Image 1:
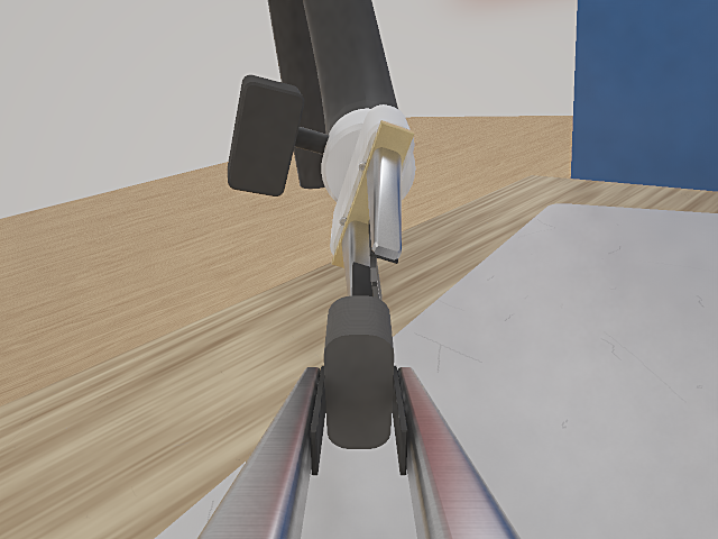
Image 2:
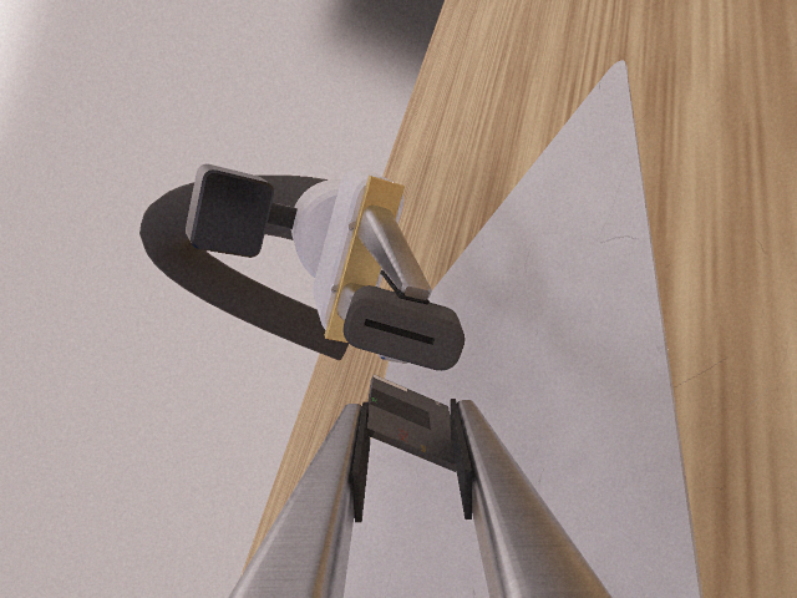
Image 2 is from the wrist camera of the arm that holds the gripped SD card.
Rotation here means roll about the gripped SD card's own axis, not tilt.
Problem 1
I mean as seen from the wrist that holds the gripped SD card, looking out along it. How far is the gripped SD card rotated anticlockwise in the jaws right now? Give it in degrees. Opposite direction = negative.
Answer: -26.8

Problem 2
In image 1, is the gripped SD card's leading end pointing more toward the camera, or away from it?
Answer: Toward

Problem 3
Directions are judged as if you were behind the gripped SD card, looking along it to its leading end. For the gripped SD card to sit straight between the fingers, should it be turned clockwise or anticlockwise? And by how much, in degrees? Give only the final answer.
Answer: Anticlockwise, 26.8°
